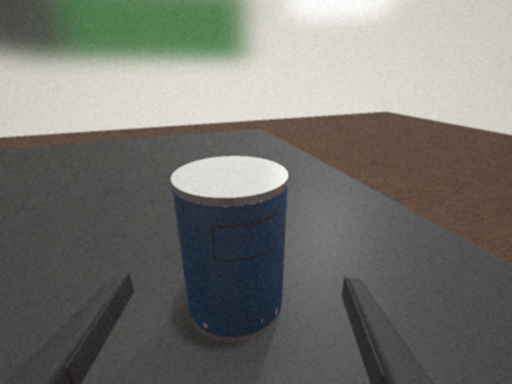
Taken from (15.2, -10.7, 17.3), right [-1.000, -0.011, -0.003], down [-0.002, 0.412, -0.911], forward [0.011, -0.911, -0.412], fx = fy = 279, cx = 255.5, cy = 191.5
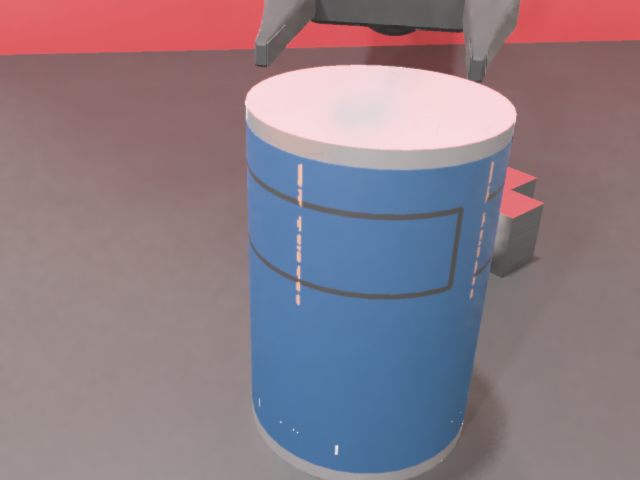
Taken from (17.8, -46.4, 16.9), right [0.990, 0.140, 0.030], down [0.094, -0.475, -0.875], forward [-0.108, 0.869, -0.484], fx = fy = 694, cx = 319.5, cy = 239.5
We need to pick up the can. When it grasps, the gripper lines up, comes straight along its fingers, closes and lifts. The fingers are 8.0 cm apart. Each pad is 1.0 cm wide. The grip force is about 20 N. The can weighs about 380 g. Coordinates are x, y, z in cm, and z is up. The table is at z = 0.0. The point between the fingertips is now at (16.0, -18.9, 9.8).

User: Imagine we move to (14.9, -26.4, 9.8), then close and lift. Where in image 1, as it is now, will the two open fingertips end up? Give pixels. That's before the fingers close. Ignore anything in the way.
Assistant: (198, 197) and (327, 198)

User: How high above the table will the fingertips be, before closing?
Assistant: 9.8 cm

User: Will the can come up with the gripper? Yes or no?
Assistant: No
